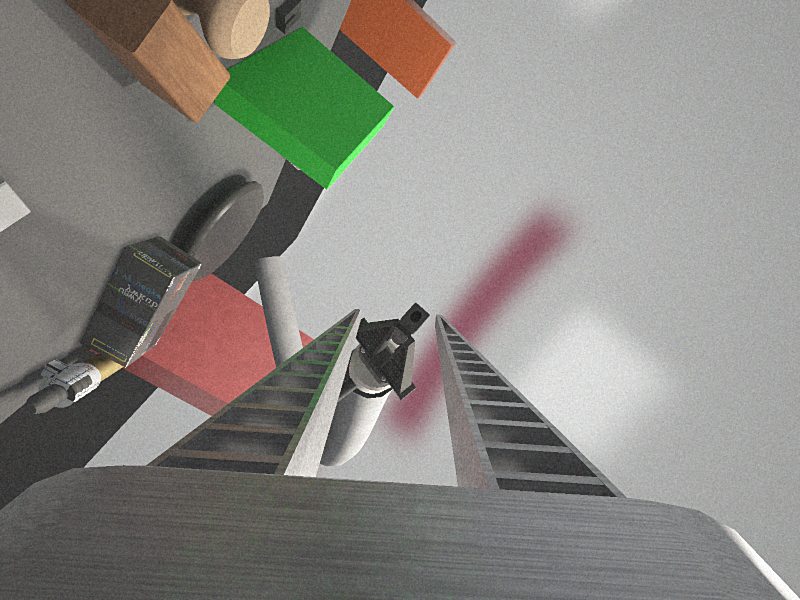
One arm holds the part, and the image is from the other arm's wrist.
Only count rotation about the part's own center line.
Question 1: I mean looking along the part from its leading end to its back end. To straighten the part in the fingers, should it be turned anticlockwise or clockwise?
clockwise
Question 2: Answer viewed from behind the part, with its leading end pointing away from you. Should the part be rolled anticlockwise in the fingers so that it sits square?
yes
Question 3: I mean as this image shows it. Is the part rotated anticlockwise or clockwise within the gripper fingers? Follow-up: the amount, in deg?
anticlockwise, 11 degrees
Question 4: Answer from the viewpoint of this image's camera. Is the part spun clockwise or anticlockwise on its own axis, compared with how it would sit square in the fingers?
anticlockwise
